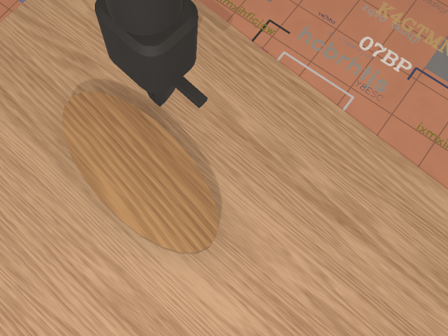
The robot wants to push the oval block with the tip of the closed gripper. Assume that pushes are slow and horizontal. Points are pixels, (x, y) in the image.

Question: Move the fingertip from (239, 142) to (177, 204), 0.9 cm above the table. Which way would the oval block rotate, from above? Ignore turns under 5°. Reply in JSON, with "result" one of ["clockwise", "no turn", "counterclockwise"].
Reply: {"result": "clockwise"}
